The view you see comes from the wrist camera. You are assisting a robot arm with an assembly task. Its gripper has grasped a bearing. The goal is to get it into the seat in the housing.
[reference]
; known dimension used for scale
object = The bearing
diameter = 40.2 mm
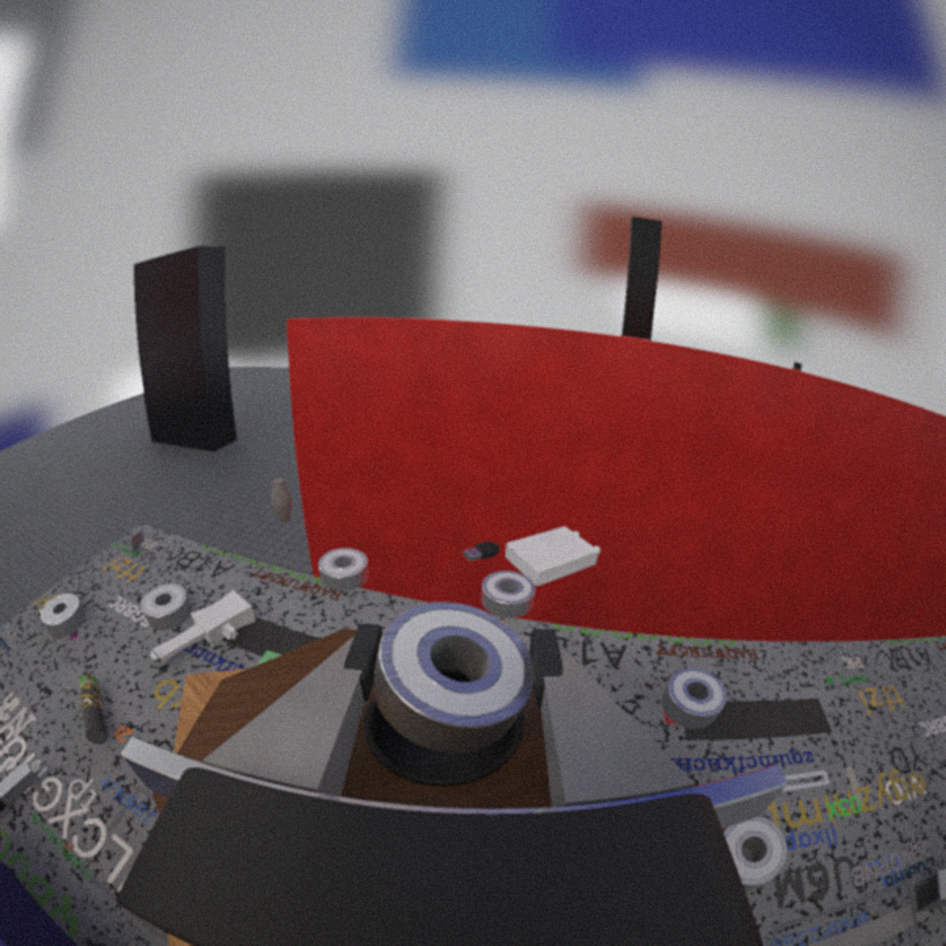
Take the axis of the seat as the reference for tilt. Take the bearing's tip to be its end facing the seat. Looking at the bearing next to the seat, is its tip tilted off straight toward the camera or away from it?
Its tip is tilted off away from the camera.
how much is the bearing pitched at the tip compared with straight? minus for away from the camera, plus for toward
-10°
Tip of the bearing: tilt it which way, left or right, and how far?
14° to the right
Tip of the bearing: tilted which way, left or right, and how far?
14° to the left
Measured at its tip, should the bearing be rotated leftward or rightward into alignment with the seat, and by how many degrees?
Rightward, 14°
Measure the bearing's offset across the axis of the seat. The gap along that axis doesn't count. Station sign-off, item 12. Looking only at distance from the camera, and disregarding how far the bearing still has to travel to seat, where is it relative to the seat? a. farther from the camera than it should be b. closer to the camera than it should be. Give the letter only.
a
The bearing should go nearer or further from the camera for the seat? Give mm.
Nearer, 2.5 mm.
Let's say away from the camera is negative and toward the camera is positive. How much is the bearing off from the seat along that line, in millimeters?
-2.5 mm
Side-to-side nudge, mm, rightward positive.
-1.5 mm
